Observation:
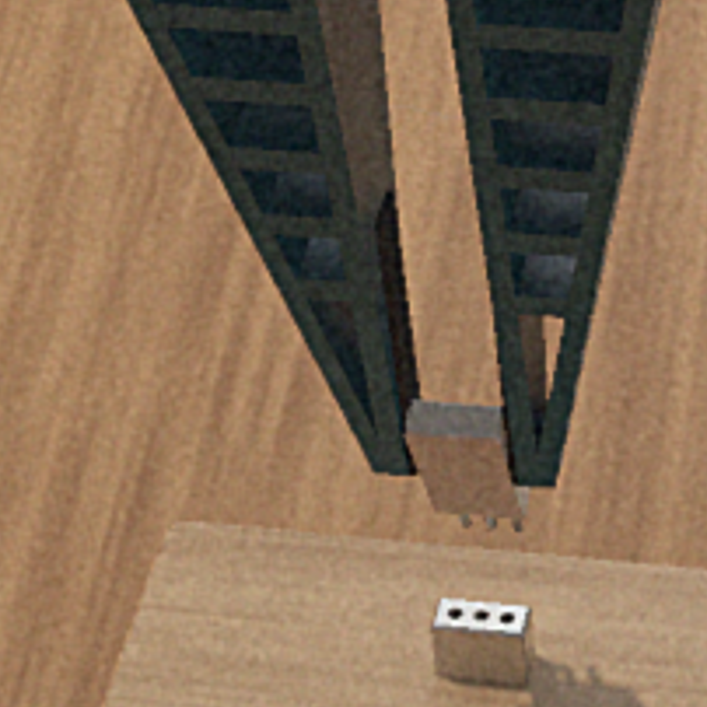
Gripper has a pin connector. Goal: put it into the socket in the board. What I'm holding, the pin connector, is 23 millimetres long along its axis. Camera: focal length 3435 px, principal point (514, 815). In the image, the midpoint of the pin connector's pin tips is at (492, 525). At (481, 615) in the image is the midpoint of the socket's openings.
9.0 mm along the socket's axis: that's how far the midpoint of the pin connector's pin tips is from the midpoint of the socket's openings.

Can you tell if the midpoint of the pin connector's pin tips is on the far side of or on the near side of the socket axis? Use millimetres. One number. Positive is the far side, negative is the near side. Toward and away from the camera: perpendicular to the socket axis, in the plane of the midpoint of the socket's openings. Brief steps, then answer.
Tip at (492, 525), socket at (481, 615)
Gap along the axis ≈ 9.0 mm
Pushed straight in, it lands at (498, 591)
Its miss has a component of 22.1 px to the far side
Scale that way ≈ 7.41 px/mm
Offset = 22.1 / 7.41 = 3.0 mm
Answer: +3.0
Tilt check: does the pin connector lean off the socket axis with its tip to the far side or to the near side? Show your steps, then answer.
Tip at (492, 525)
20 mm back along its center line: (460, 436)
If it were straight, that would be at (479, 368)
The difference has a component of 54.2 px to the near side
At about 7.53 px/mm, that's 54.2 / 7.53 = 7.2 mm
Its back end leans asin(7.2 / 20) = 21° that way, so its tip points to the far side
Answer: Far side
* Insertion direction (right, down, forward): [0.06, 0.65, 0.76]
